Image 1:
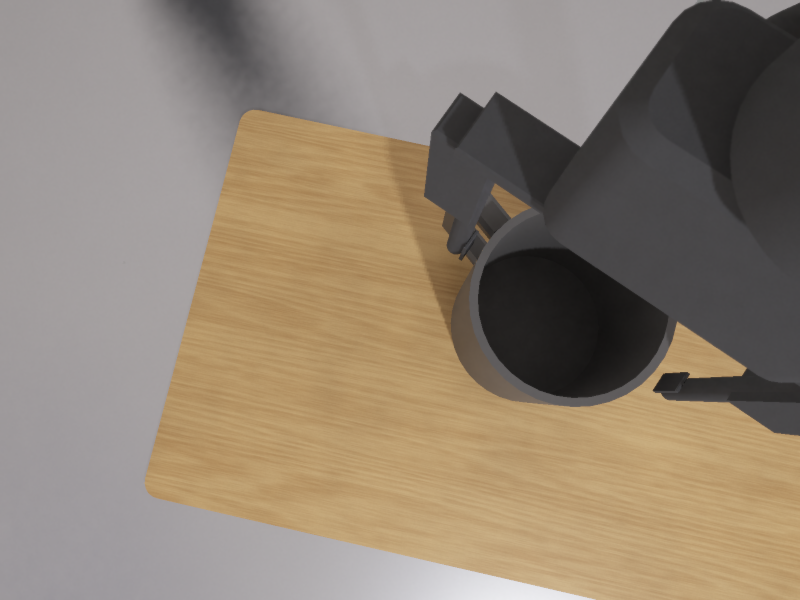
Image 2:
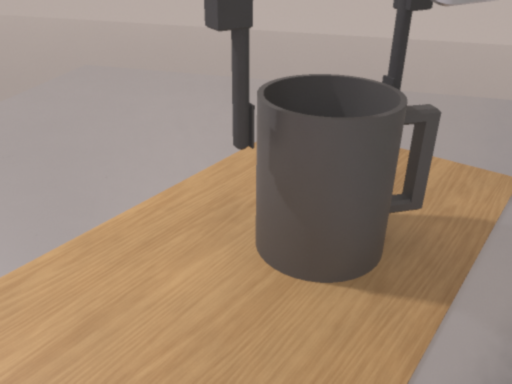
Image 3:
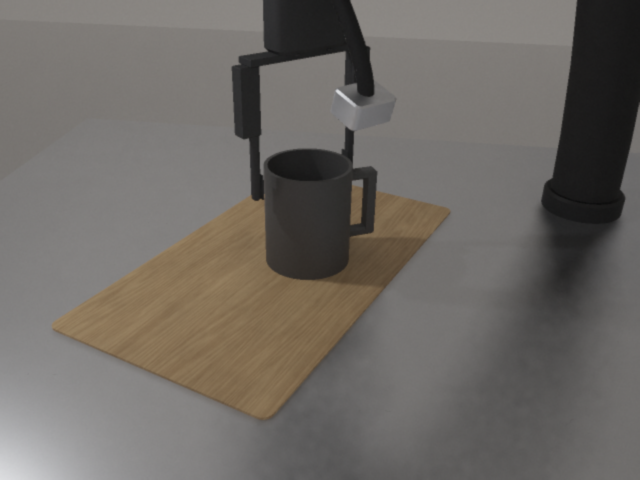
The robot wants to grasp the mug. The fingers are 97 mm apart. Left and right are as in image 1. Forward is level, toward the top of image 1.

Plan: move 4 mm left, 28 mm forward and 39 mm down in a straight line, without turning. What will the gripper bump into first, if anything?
The mug
